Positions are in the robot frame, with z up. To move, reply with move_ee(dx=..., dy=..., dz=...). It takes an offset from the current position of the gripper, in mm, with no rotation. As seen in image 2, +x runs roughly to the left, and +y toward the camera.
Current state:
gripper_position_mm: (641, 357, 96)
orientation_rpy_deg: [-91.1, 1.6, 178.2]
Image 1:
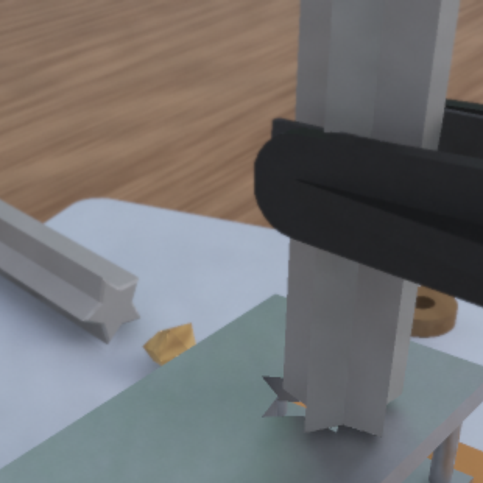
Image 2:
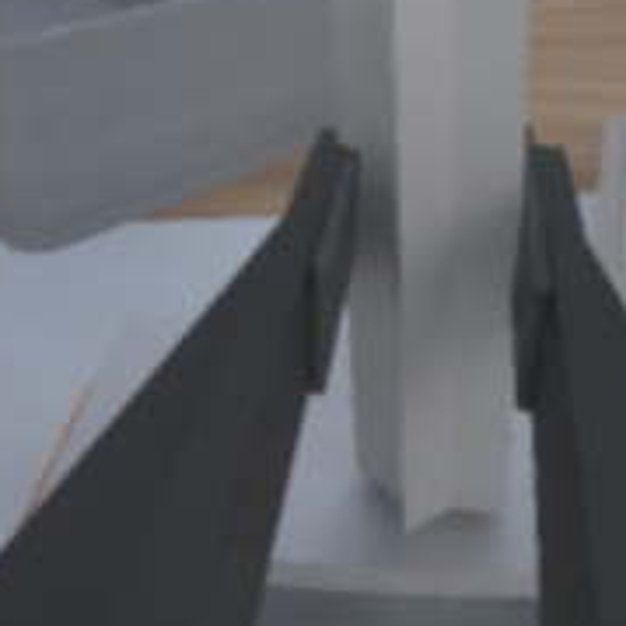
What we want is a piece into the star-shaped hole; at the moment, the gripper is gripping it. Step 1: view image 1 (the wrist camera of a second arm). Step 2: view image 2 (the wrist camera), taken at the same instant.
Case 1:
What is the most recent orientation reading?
[-91.1, 1.6, 178.2]
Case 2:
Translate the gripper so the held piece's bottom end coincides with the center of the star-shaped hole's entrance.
move_ee(dx=0, dy=-7, dz=-1)
